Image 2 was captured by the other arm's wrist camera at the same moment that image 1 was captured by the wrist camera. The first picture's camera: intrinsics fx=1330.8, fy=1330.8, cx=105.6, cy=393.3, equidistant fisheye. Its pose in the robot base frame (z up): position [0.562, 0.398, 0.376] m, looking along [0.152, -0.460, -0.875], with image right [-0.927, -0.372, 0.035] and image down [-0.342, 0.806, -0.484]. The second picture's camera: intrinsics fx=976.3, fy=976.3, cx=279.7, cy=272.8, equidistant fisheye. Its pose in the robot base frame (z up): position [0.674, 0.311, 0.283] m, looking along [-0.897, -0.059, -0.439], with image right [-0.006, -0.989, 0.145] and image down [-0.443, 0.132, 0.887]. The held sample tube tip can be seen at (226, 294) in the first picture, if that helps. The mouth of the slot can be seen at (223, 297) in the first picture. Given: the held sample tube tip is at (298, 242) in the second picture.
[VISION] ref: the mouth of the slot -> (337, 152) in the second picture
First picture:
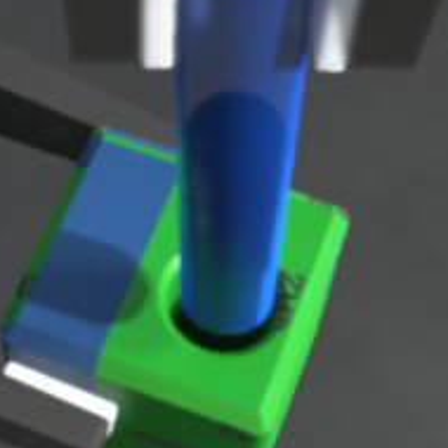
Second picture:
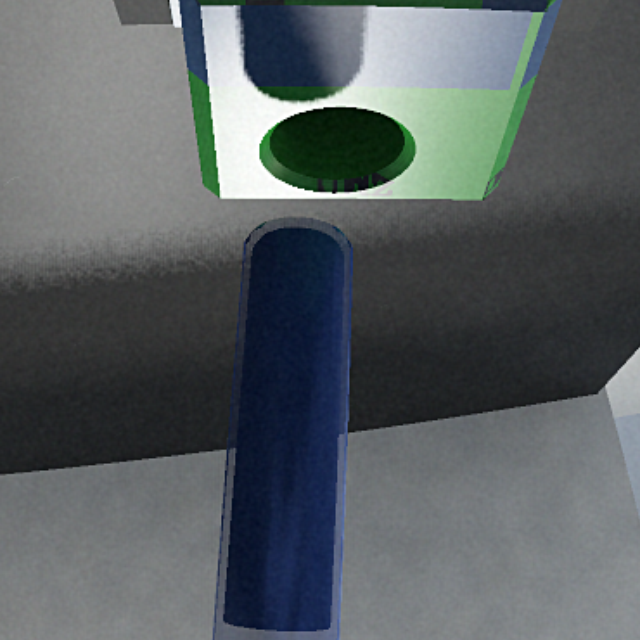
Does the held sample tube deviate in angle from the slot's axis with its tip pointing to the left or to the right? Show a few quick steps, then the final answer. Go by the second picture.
Tip at (298, 242)
30 mm back along its center line: (283, 506)
If it were straight, that would be at (299, 507)
The difference has a component of 15.6 px to the left
At about 10.05 px/mm, that's 15.6 / 10.05 = 1.6 mm
Its rear end leans asin(1.6 / 30) = 3° that way, so its tip points to the right
=> right
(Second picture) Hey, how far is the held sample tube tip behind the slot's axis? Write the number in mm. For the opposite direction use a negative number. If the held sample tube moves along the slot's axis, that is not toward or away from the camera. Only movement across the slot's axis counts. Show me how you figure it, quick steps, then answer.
The second picture: tip at (298, 242), slot at (337, 152)
The first picture: tip at (226, 294), slot at (223, 297)
Let g be the gap along the axis, d the offset away from the second picture's camera, and s the offset to the right in the second picture
s ≈ -4.6 mm
In the second picture it looks 9.8 mm out along the axis: 0.84 g + 0.55 d + 0.01 s = 9.8
In the first picture it looks 0.4 mm across the axis (right is positive): 0.98 d + 0.18 s = 0.4
Solving: g = 10.9 mm, d = 1.3 mm
=> +1.3
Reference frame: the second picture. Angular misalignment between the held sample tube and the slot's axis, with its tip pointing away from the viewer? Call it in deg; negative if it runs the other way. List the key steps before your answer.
If it were straight, the held sample tube would be seen about 62° from end-on
It's seen about 61° from end-on
Its rear end leans 62 - 61 = 1° toward the viewer, so its tip points away from the viewer
=> +1
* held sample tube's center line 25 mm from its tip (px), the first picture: (231, 208)
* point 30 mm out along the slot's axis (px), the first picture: (237, 190)
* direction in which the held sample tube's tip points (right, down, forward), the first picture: [0.06, 0.32, 0.95]
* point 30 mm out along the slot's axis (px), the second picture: (343, 400)
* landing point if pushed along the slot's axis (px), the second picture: (298, 159)
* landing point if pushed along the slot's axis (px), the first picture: (221, 328)
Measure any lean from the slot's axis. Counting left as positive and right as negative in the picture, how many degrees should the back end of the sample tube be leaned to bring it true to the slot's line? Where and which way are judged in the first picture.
-2°
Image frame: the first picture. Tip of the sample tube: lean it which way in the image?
Left
